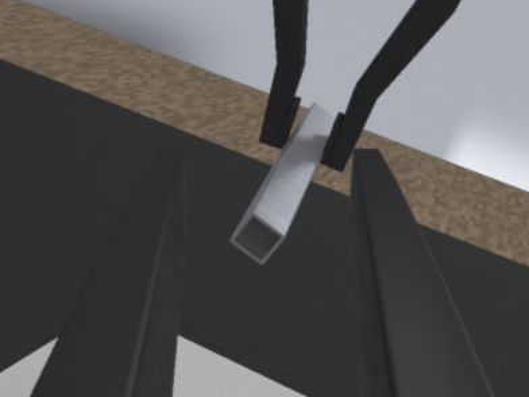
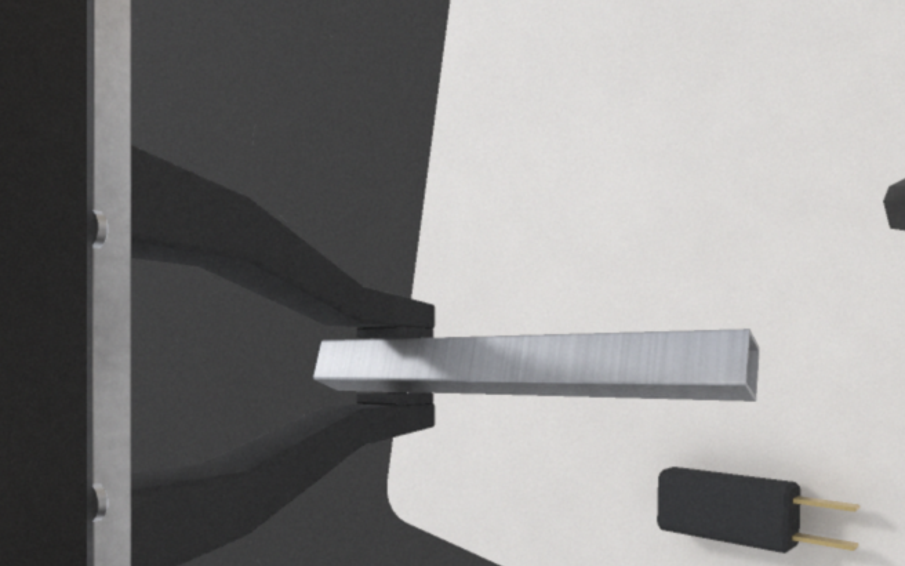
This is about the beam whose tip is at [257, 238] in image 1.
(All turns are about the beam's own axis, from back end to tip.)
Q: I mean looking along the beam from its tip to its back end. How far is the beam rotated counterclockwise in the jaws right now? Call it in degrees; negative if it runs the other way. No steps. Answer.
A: -18
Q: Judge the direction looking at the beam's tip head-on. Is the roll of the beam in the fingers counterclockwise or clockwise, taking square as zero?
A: Clockwise
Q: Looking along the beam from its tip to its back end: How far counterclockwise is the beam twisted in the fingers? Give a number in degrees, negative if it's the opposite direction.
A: -18
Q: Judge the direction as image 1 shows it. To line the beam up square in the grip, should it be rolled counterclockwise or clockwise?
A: Counterclockwise
